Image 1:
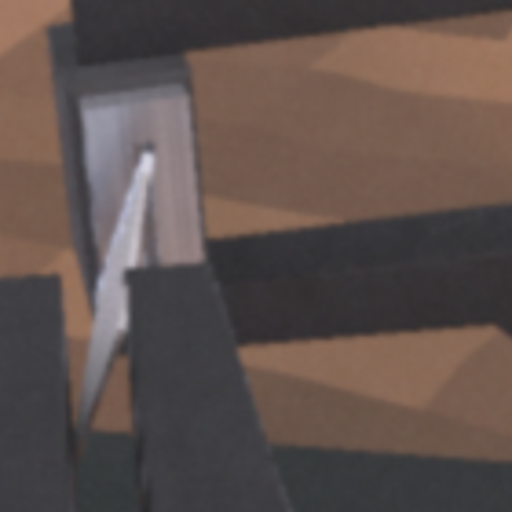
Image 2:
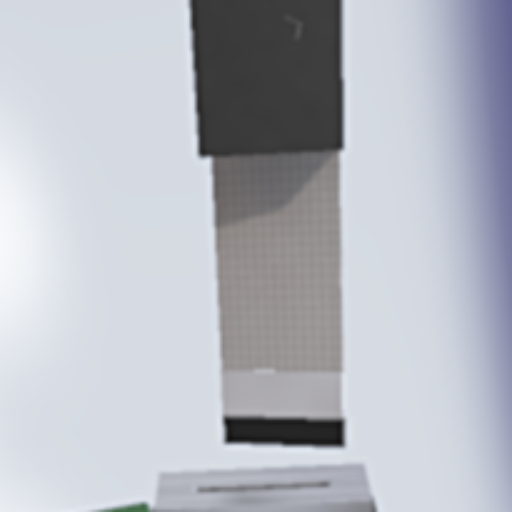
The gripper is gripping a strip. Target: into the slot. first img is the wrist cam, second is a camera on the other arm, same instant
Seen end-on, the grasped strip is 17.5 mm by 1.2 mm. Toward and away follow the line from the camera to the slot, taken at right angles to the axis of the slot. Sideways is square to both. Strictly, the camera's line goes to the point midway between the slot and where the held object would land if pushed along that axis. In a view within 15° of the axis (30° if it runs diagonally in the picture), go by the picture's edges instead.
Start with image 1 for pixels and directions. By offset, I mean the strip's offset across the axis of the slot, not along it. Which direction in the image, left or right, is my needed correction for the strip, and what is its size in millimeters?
Right, 1.8 mm
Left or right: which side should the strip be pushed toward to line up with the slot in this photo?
right
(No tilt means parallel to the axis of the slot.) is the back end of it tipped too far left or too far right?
left
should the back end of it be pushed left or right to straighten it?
right
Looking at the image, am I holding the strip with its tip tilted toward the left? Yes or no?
No
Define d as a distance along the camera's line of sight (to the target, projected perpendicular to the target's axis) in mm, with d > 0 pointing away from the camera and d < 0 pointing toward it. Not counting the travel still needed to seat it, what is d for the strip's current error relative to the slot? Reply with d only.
-3.7
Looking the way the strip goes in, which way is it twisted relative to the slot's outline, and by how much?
Clockwise, 23°
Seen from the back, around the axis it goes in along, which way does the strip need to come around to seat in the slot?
Counterclockwise
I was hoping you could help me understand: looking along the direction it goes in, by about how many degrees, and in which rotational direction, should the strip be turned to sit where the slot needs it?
23° counterclockwise
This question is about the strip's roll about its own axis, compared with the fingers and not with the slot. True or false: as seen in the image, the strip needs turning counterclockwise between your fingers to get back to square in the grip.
True
